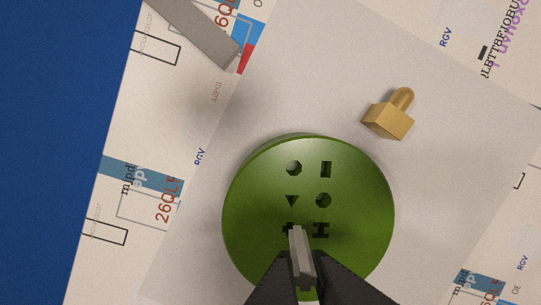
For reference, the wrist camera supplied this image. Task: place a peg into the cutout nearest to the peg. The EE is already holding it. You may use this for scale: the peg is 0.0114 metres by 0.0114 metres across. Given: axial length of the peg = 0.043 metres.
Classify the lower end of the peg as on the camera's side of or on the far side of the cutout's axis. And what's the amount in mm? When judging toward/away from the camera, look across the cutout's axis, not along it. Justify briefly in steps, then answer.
Tip at (296, 233), cutout at (290, 229)
Gap along the axis ≈ 17.9 mm
Pushed straight in, it lands at (293, 221)
Its miss has a component of 7.3 px towards the camera
Scale that way ≈ 1.23 px/mm
Offset = 7.3 / 1.23 = 5.9 mm
So: camera's side, 5.9 mm
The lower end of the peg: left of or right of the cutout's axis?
right
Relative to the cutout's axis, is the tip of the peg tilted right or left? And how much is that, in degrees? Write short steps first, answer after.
Tip at (296, 233)
30 mm back along its center line: (302, 263)
If it were straight, that would be at (305, 261)
The difference has a component of 3.9 px left
At about 1.82 px/mm, that's 3.9 / 1.82 = 2.1 mm
Its rear end leans asin(2.1 / 30) = 4° that way, so its tip points right
So: right, 4°
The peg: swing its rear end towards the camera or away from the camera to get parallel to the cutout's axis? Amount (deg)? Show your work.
If it were straight, the peg would be seen about 30° from end-on
It's seen about 31° from end-on
Its rear end leans 31 - 30 = 1° away from the camera, so its tip points towards the camera
So: towards, 1°
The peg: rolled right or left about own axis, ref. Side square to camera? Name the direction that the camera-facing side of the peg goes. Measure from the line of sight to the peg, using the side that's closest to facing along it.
right
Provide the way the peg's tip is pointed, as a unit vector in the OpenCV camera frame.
[0.02, -0.17, 0.98]
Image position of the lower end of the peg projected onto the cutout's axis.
(293, 242)
